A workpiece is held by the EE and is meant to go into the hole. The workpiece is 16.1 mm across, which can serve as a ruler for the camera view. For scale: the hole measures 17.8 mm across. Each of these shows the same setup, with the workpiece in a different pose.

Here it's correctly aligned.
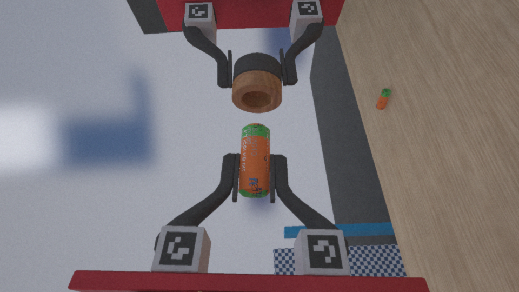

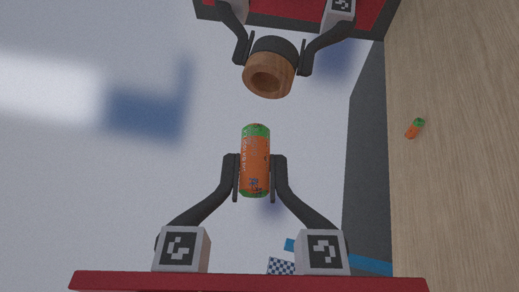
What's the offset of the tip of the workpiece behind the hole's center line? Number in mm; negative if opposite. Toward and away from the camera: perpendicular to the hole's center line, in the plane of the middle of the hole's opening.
5.5
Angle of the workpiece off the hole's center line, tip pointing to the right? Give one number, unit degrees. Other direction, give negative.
-15
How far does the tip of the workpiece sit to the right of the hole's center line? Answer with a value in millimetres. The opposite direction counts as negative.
2.9
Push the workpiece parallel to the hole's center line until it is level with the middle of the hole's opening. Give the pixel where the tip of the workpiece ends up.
(268, 90)
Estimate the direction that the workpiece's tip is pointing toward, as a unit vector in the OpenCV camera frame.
[0.02, -0.93, 0.38]

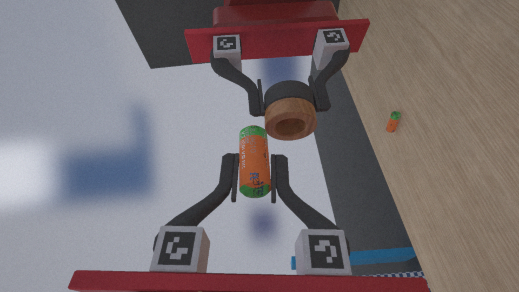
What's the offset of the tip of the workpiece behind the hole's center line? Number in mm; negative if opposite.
0.0
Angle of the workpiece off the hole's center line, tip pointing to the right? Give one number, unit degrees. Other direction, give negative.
-2
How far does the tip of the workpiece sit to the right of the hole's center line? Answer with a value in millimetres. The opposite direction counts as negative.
-21.9
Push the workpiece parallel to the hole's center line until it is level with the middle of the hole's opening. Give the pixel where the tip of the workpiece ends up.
(253, 129)
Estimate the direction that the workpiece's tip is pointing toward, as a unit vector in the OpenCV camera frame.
[-0.05, -0.82, 0.57]

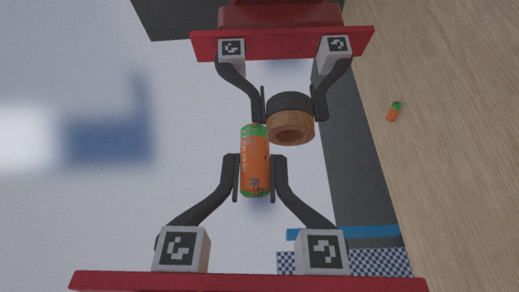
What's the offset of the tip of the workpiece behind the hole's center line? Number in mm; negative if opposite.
-13.2
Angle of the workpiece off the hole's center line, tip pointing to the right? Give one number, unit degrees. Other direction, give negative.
-2
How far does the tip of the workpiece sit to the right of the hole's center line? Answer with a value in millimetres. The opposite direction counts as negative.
-21.0
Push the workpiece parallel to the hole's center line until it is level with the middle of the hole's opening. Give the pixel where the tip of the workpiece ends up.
(254, 127)
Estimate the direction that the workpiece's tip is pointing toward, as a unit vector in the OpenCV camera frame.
[-0.02, -0.93, 0.37]

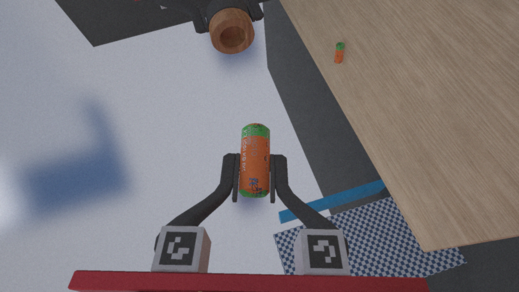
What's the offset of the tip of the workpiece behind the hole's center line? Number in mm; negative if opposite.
-2.1
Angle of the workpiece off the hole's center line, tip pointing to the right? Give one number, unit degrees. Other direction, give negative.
15
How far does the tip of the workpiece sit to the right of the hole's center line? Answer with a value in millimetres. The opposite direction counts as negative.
-0.7
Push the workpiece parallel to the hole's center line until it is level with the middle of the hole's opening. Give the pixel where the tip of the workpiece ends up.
(231, 35)
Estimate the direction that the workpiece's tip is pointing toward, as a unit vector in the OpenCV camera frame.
[0.02, -0.93, 0.38]

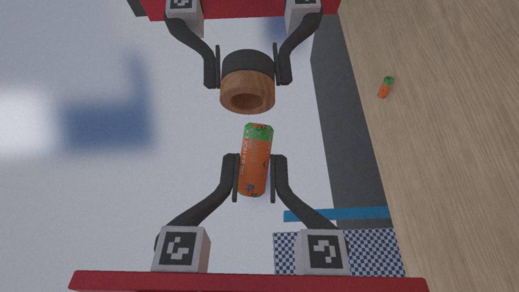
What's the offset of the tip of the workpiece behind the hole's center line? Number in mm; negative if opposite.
2.7
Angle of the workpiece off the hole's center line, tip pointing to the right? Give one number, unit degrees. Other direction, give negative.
7
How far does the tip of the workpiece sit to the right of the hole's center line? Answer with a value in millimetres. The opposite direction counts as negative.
7.0
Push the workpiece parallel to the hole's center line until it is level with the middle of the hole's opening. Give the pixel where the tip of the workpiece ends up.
(260, 105)
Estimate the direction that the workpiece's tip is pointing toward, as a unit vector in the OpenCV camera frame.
[0.14, -0.99, -0.05]

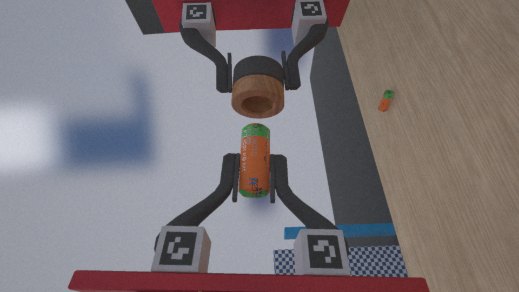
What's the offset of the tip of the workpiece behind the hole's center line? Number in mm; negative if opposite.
5.1
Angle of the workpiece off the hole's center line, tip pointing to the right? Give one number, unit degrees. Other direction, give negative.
0
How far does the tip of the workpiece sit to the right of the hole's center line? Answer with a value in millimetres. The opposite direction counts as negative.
-0.7
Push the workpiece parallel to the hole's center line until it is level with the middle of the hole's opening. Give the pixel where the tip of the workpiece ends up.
(256, 110)
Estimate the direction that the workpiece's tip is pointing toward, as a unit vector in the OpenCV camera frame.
[0.02, -0.93, 0.38]

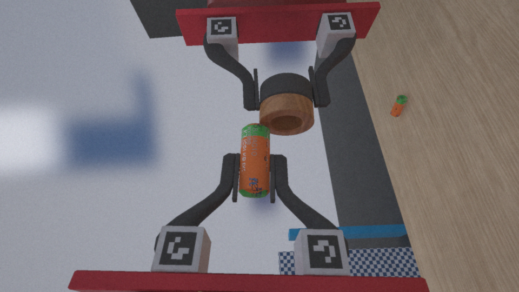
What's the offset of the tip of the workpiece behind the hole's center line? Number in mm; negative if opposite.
4.2
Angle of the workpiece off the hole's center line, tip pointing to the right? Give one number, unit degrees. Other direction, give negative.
0
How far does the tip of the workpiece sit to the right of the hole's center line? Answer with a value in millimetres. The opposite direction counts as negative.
-17.0
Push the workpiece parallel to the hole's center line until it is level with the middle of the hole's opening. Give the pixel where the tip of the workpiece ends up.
(255, 127)
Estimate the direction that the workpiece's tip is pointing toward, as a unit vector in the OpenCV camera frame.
[0.02, -0.93, 0.38]
